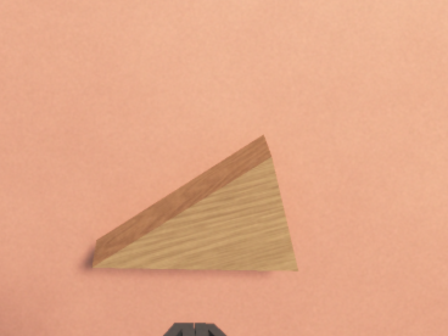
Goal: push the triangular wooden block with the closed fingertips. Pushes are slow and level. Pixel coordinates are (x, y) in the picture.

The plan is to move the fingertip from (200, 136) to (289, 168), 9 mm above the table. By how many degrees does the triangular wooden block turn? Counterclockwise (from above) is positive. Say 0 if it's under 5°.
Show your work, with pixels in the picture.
In the picture, it goes mostly right.
The center of mass is at (217, 221). Projected to the push's height, it's at (216, 216).
The push's line passes above the center of mass.
Pushing right, above the center of mass, turns it clockwise.
Answer: -32
